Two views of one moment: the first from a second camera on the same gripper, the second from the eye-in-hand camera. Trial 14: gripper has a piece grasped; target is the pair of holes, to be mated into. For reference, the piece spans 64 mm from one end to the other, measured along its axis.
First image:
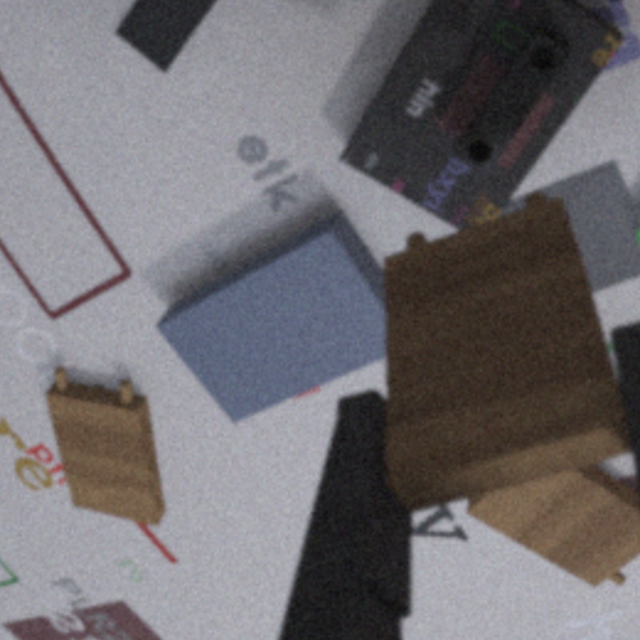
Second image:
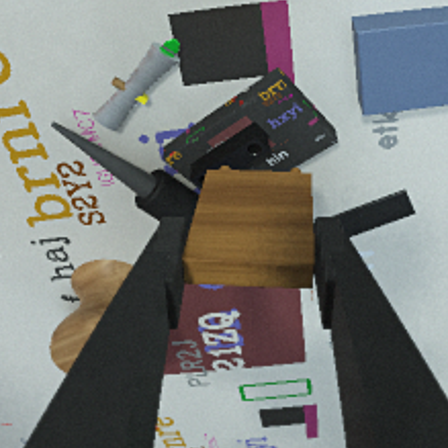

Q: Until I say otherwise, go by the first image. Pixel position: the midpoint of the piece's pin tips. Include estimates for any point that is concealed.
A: (475, 218)

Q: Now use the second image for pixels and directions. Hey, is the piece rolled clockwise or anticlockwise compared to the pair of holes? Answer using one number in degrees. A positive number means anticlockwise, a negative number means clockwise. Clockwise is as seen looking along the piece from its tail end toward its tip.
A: -38

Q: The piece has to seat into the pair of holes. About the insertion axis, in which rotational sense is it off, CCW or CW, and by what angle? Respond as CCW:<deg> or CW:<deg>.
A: CW:38

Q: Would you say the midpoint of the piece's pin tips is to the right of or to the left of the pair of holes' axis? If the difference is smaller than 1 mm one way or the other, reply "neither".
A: right

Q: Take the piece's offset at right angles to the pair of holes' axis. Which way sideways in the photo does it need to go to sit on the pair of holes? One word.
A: left

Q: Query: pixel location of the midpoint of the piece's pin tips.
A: (260, 171)

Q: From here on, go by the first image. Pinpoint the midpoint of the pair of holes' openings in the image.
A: (510, 106)

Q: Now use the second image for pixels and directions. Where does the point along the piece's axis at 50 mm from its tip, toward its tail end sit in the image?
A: (251, 246)

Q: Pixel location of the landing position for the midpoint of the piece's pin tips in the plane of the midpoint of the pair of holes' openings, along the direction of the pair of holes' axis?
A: (257, 135)

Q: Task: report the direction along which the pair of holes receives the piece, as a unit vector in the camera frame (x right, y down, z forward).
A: [-0.04, -0.76, 0.65]

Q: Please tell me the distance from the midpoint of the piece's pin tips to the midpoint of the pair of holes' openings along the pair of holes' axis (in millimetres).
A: 21.4 mm

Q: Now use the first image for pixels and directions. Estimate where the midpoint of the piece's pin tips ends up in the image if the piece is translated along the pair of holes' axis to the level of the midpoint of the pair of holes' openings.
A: (484, 181)

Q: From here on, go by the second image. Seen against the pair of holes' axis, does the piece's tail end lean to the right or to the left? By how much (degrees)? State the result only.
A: left, 6°

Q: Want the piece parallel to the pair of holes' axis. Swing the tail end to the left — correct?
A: no

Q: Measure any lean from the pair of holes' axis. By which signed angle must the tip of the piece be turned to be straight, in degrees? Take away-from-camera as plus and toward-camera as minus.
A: -15°

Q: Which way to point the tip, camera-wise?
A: Toward the camera.

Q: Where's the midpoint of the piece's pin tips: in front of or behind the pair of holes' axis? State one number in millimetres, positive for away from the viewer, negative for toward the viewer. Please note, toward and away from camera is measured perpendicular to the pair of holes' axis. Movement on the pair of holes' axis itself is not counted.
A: -14.9

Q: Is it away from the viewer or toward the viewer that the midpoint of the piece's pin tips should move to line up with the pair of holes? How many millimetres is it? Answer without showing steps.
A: away, 14.9 mm

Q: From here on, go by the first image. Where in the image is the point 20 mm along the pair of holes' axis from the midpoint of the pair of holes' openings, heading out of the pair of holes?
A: (504, 132)

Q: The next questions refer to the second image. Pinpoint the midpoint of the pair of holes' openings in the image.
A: (229, 165)

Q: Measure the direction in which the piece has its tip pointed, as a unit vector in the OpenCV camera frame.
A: [0.07, -0.57, 0.82]

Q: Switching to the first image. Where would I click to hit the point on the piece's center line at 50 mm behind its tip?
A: (502, 398)

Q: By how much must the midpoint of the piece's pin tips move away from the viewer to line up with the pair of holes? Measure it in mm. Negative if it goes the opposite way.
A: -19.1

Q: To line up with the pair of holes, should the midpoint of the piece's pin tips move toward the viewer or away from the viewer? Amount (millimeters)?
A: toward, 19.1 mm
